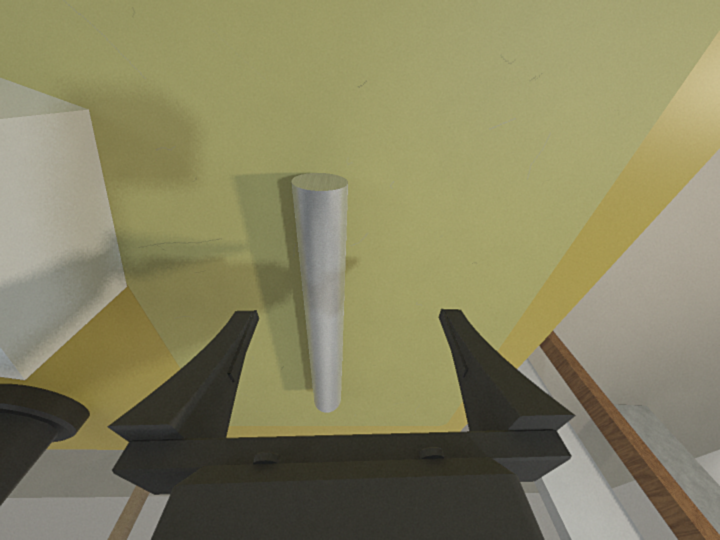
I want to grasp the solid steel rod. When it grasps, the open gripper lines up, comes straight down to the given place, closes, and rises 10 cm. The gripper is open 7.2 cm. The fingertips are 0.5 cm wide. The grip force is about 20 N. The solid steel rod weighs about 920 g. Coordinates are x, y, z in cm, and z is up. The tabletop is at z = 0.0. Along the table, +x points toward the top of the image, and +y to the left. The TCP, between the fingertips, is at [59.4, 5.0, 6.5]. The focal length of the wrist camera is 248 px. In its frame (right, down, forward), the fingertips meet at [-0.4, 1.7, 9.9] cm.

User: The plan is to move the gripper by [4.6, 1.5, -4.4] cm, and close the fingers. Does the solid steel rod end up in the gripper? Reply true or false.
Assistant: false
